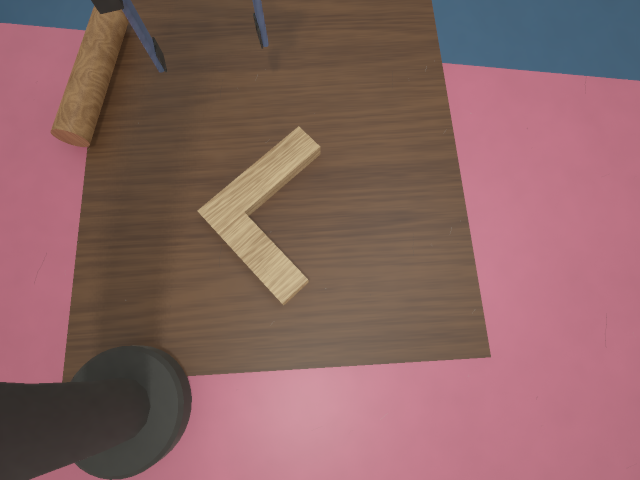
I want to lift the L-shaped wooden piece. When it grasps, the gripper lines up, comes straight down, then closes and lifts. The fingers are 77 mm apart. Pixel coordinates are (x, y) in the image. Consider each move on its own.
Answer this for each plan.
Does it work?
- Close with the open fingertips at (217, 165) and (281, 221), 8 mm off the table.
Yes.
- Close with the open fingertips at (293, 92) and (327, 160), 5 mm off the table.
No.
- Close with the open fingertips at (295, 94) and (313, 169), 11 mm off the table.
No.
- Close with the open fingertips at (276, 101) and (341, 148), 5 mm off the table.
No.
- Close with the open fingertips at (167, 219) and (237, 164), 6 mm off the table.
No.
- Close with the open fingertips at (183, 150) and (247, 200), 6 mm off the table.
No.
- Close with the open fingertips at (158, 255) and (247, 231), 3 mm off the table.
No.
